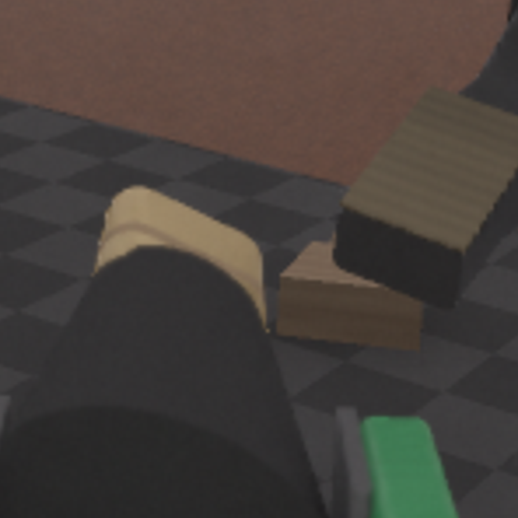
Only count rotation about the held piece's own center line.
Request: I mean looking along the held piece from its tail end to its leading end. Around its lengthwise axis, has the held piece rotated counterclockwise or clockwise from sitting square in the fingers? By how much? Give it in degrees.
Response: Clockwise, 24 degrees
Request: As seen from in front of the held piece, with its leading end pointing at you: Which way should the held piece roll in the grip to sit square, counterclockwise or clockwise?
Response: Clockwise
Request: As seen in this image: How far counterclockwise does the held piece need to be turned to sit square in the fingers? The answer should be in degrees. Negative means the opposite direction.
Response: 24
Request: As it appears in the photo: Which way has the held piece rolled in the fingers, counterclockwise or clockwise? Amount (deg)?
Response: Clockwise, 24 degrees
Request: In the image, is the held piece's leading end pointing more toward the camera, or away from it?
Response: Away
